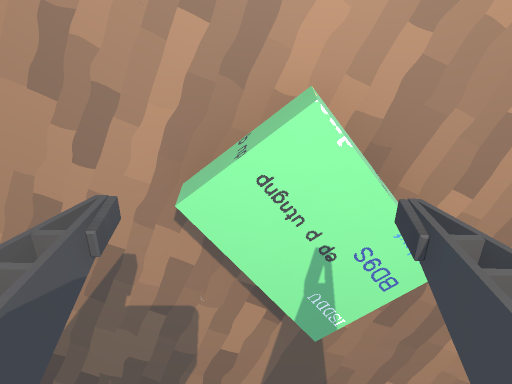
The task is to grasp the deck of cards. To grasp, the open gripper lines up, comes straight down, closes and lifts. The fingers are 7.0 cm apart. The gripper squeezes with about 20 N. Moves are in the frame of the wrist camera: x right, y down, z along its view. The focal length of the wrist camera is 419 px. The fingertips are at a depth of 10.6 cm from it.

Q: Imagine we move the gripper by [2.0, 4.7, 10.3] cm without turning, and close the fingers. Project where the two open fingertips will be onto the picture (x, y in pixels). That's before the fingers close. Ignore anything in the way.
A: [226, 294] and [367, 296]

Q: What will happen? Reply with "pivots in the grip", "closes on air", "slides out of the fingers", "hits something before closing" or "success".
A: slides out of the fingers
